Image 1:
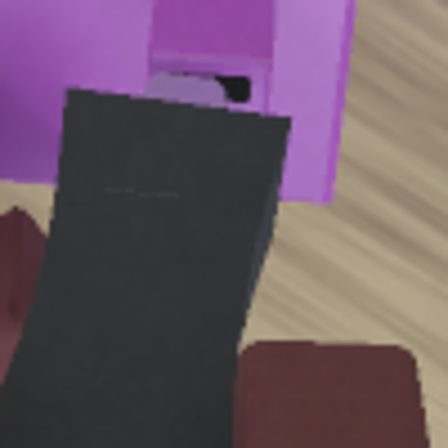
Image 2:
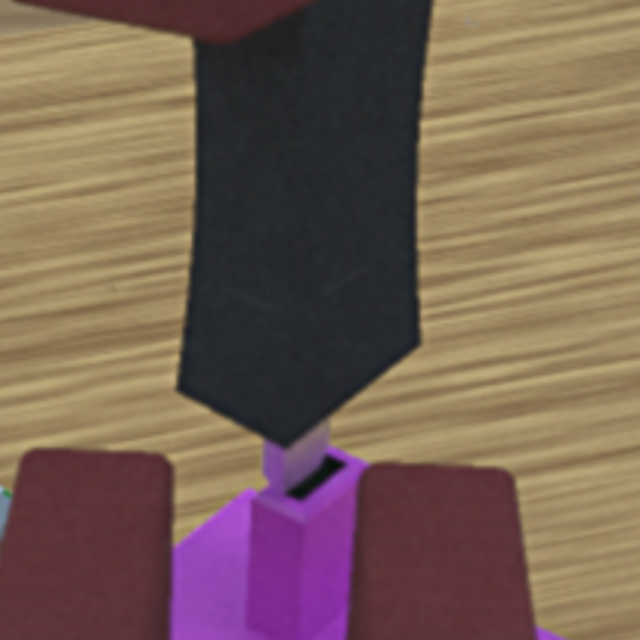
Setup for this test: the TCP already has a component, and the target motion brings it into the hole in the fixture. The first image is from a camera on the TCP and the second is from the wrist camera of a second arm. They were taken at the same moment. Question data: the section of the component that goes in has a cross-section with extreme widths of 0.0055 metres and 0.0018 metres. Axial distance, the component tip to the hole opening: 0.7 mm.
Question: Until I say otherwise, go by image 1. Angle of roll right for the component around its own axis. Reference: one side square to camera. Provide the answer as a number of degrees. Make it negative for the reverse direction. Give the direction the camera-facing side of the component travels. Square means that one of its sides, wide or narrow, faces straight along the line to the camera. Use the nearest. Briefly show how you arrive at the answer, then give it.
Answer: Across its tip, its midline runs from (157, 79) to (216, 87)
Square to the camera, that would run from (157, 78) to (215, 89)
So it's rolled about 4° left
Answer: -4

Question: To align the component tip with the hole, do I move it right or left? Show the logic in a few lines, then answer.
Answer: Tip at (186, 83), hole at (207, 87)
Gap along the axis ≈ 0.7 mm
Pushed straight in, it lands at (187, 78)
Its miss has a component of 21.3 px left
Scale that way ≈ 14.98 px/mm
Offset = 21.3 / 14.98 = 1.4 mm
Answer: Right

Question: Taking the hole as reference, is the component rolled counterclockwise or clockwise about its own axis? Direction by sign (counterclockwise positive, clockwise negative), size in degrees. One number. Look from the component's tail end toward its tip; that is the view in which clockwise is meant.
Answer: -3

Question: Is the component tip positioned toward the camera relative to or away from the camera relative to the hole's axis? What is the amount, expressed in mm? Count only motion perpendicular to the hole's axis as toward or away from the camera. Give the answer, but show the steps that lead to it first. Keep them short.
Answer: Image 1: tip at (186, 83), hole at (207, 87)
Image 2: tip at (295, 475), hole at (313, 477)
Let g be the gap along the axis, d the offset away from image 1's camera, and s the offset to the right in image 1
s ≈ -1.4 mm
In image 1 it looks -0.1 mm out along the axis: 0.53 g + 0.85 d + 0.01 s = -0.1
In image 2 it looks 0.0 mm out along the axis: 0.8 g - 0.34 d + 0.5 s = 0.0
Solving: g = 0.7 mm, d = -0.5 mm
Answer: 0.5 mm toward

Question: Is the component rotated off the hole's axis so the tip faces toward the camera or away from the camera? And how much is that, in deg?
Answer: 1 deg toward

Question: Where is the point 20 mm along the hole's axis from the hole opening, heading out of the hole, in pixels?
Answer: (192, 263)

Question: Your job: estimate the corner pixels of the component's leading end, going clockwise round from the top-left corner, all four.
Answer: (158, 71), (217, 79), (215, 95), (156, 87)

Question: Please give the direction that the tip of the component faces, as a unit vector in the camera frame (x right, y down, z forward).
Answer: [0.18, -0.68, 0.71]

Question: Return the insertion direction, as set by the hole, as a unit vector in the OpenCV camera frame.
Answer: [0.12, -0.67, 0.73]

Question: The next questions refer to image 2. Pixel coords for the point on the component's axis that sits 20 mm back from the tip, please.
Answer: (305, 228)

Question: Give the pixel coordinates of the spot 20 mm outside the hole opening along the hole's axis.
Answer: (331, 222)

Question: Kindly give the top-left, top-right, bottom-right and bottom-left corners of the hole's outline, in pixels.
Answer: (277, 491), (326, 452), (349, 463), (301, 503)

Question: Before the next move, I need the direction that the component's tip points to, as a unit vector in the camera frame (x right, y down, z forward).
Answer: [0.02, 0.71, 0.70]

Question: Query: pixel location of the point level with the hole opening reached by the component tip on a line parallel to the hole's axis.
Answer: (294, 483)

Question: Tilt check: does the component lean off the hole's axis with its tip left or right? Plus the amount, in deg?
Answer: 1 deg right

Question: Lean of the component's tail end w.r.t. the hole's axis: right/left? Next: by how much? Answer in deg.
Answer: 1 deg left
